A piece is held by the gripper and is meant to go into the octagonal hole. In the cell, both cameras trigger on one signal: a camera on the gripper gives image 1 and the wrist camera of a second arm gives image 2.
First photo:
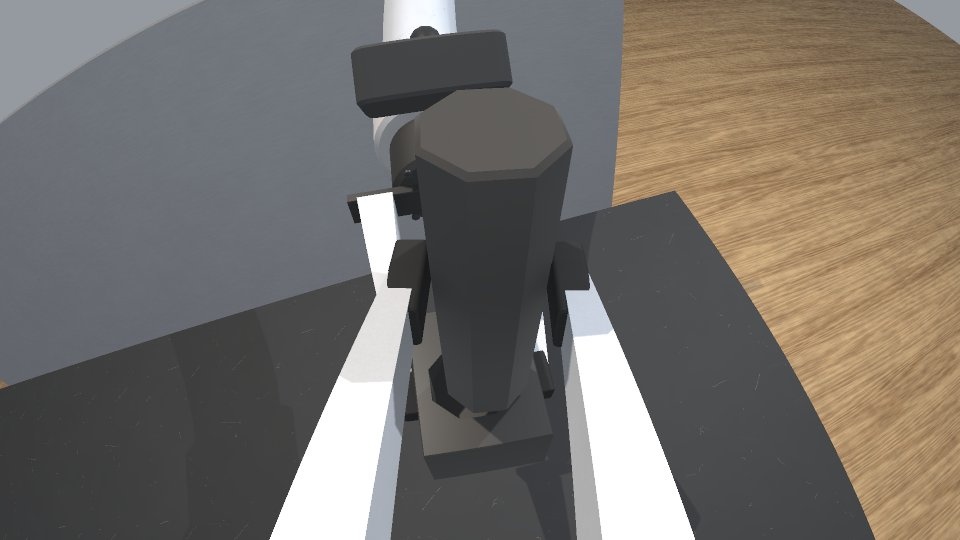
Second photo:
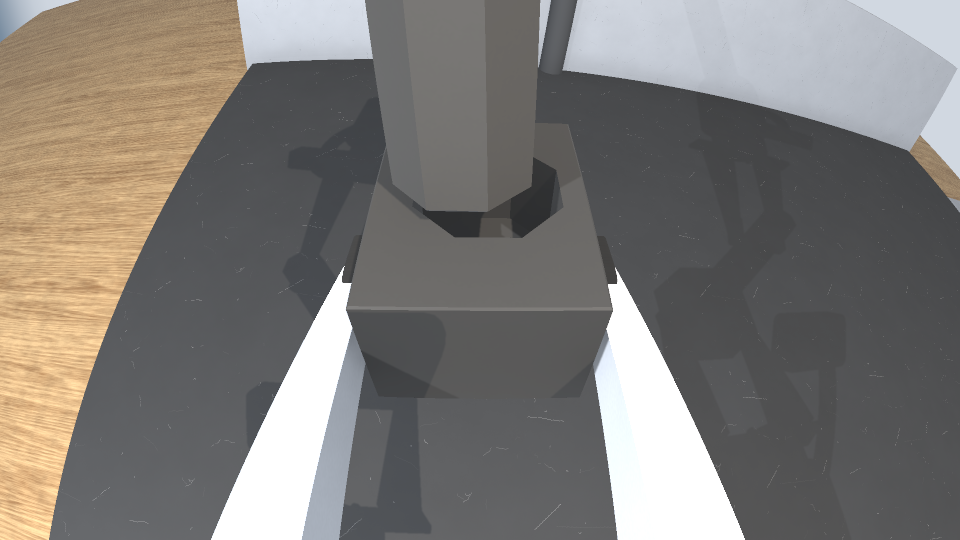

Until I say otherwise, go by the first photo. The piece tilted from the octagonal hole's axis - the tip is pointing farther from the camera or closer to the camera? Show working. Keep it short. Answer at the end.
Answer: If it were straight, the piece would be seen about 26° from end-on
It's seen about 24° from end-on
Its back end leans 26 - 24 = 2° closer to the camera, so its tip points farther from the camera
Answer: Farther

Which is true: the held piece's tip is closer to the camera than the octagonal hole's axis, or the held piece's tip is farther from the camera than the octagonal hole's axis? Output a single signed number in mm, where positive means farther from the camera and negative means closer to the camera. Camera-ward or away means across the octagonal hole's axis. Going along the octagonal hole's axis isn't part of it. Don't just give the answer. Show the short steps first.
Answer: The first photo: tip at [485, 376], octagonal hole at [471, 378]
The second photo: tip at [463, 172], octagonal hole at [487, 186]
Let g be the gap along the axis, d the offset away from the first photo's camera, and s the offset to the right in the first photo
s ≈ 5.6 mm
In the first photo it looks 0.1 mm out along the axis: 0.44 g + 0.9 d - 0.03 s = 0.1
In the second photo it looks 3.1 mm out along the axis: 0.78 g - 0.62 d + 0.05 s = 3.1
Solving: g = 2.8 mm, d = -1.1 mm
Answer: -1.1

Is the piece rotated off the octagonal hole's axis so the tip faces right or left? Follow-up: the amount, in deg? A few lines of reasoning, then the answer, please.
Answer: Tip at [485, 376]
50 mm back along its center line: [487, 307]
If it were straight, that would be at [482, 304]
The difference has a component of 4.5 px right
At about 3.31 px/mm, that's 4.5 / 3.31 = 1.4 mm
Its back end leans asin(1.4 / 50) = 2° that way, so its tip points left
Answer: 2° left

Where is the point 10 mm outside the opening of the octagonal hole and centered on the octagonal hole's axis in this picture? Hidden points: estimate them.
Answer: [470, 367]

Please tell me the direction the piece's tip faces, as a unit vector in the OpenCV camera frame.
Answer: [0.00, 0.60, 0.80]

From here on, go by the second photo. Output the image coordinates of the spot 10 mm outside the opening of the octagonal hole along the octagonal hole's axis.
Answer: [488, 150]

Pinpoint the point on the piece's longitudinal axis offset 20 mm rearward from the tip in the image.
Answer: [459, 93]

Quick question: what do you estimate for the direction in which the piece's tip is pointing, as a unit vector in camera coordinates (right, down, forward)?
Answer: [0.02, 0.68, 0.74]

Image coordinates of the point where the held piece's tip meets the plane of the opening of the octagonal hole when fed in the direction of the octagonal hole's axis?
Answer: [464, 182]

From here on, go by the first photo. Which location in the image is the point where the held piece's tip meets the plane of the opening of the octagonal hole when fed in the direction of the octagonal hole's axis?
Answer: [485, 379]
